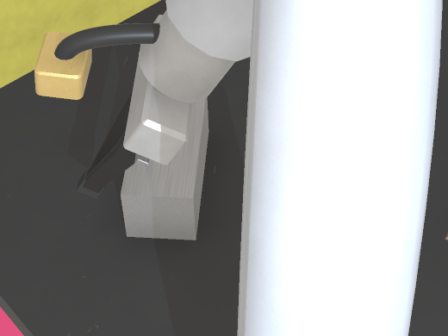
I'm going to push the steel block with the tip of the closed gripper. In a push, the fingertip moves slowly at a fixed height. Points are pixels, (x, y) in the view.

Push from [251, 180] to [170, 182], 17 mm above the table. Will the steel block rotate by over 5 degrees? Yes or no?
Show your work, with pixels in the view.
In the view, it goes mostly left.
The center of mass is at [167, 161]. Projected to the push's height, it's at [168, 168].
The push's line passes below the center of mass.
Pushing left, below the center of mass, turns it clockwise.
Answer: Yes
